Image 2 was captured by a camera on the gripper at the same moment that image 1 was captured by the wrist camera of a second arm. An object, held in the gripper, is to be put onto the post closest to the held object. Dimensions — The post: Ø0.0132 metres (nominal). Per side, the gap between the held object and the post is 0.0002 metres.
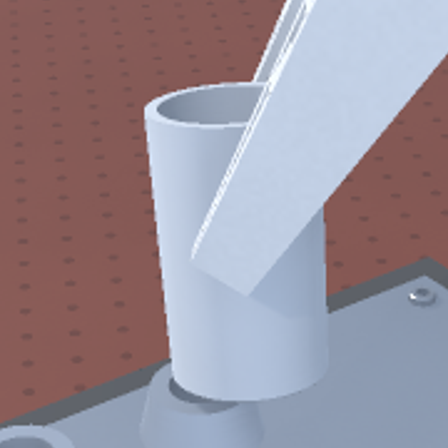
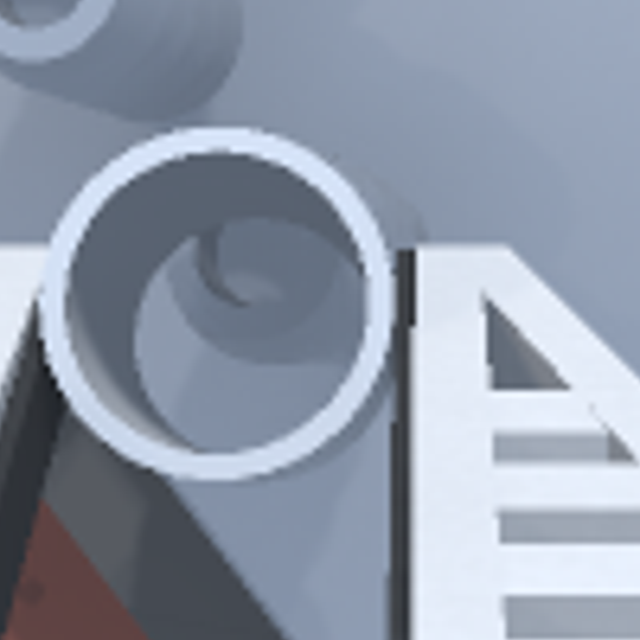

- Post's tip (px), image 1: (200, 384)
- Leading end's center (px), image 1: (250, 369)
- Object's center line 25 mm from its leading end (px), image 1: (232, 109)
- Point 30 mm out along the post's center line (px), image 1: (188, 86)
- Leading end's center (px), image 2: (257, 339)
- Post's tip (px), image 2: (250, 249)
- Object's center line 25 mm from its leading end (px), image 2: (217, 302)
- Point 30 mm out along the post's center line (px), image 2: (85, 224)
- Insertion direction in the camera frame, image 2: [0.17, 0.05, 0.98]
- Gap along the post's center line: 1.5 mm
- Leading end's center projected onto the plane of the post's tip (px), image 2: (263, 339)
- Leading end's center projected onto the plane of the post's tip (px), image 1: (250, 381)

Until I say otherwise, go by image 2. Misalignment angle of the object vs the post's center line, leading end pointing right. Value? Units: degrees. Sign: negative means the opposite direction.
-10

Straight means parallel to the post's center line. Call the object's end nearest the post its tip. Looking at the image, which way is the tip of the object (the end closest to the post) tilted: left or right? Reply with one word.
left

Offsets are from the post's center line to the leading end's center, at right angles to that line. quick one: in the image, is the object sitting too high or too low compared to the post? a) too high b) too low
b

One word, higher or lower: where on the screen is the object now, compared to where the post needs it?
lower

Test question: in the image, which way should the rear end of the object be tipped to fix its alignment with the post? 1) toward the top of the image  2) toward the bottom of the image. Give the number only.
2

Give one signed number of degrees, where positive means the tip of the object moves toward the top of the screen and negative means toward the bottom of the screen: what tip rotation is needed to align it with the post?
4

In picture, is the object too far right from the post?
Yes

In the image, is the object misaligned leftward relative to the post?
No

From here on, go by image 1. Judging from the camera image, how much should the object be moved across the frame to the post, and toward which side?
5.1 mm toward the left

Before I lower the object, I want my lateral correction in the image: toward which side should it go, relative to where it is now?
The left.
